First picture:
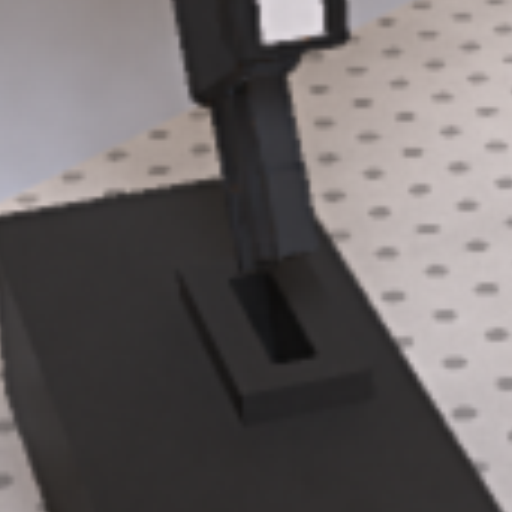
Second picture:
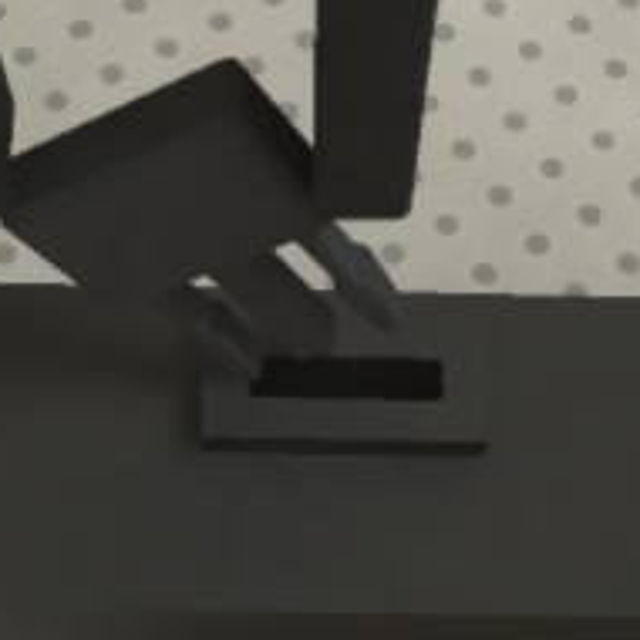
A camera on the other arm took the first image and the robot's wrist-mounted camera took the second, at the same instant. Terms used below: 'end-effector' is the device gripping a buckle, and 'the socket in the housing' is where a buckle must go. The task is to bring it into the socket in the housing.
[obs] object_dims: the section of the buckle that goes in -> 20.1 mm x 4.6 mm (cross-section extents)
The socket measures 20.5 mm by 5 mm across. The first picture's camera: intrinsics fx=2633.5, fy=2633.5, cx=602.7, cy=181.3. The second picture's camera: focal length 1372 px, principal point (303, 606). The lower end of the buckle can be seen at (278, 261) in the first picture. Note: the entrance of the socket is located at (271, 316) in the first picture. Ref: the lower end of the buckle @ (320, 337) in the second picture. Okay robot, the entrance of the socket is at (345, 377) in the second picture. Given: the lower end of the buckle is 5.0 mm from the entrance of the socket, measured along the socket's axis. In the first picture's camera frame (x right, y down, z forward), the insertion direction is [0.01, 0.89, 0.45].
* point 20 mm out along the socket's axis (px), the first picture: (259, 150)
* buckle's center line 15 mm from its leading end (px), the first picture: (253, 126)
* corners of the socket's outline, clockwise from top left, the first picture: (226, 278), (269, 270), (319, 356), (273, 365)
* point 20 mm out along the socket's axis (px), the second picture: (361, 273)
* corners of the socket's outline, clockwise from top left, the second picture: (247, 354), (442, 358), (444, 401), (246, 397)
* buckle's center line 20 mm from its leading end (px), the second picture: (213, 237)
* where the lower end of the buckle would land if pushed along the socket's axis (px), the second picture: (317, 361)
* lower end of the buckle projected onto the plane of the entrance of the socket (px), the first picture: (281, 301)
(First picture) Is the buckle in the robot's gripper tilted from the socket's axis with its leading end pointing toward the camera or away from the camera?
toward
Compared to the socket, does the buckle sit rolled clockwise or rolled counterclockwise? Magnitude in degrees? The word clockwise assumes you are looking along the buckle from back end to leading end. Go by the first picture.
4 degrees counterclockwise
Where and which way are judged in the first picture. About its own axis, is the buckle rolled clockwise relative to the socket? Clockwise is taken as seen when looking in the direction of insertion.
no
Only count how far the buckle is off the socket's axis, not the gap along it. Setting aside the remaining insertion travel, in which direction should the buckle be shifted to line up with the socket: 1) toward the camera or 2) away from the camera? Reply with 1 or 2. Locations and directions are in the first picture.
1
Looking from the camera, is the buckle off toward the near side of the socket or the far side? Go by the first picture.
Far side
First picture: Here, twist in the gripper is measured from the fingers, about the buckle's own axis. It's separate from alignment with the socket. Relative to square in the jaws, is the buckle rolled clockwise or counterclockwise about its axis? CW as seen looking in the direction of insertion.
counterclockwise
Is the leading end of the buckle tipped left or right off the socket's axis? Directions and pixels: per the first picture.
right
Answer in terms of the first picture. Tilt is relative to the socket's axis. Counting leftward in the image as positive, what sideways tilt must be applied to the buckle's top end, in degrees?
-6°
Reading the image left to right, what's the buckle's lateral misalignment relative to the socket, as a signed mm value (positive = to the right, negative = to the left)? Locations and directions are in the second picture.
-3.1 mm
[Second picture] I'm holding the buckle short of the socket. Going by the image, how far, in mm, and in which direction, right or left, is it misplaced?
3.1 mm, left
